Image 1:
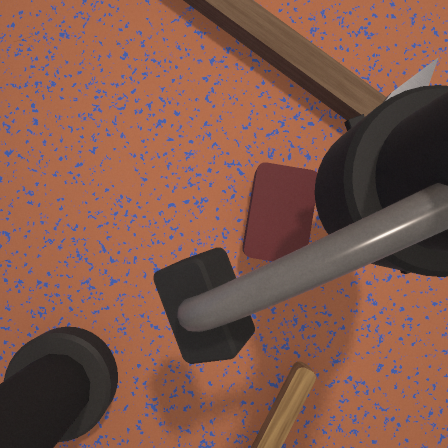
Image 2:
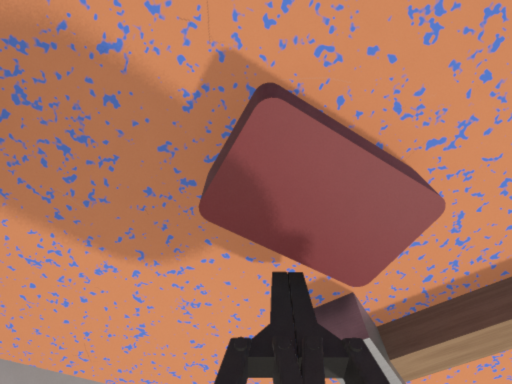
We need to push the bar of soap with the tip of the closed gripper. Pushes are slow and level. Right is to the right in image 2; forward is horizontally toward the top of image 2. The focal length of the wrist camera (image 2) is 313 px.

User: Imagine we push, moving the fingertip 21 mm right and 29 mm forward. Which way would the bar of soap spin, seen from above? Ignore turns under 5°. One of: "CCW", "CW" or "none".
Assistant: CCW

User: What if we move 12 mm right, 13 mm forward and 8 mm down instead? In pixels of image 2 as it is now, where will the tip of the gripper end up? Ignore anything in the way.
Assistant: (312, 249)

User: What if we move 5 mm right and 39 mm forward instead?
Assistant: (304, 211)

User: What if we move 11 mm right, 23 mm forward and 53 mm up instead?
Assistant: (347, 361)

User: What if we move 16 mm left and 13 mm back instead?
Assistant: (252, 300)
